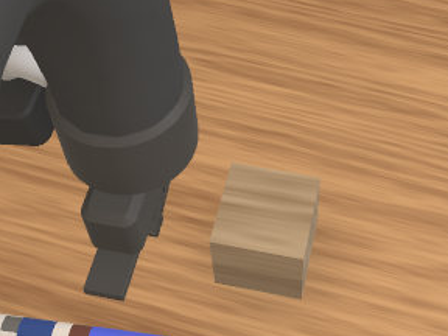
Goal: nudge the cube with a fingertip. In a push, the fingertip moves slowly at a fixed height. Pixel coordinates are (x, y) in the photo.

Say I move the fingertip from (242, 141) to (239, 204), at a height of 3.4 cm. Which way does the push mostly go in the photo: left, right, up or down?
down

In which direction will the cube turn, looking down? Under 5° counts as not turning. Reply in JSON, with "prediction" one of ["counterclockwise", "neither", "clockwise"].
{"prediction": "counterclockwise"}
